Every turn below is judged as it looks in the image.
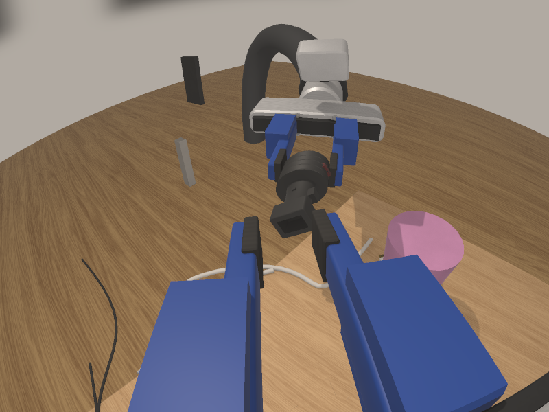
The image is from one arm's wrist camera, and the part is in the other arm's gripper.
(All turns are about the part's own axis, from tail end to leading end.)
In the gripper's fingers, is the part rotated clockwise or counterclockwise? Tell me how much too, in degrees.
counterclockwise, 29°

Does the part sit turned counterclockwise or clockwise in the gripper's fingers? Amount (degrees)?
counterclockwise, 29°
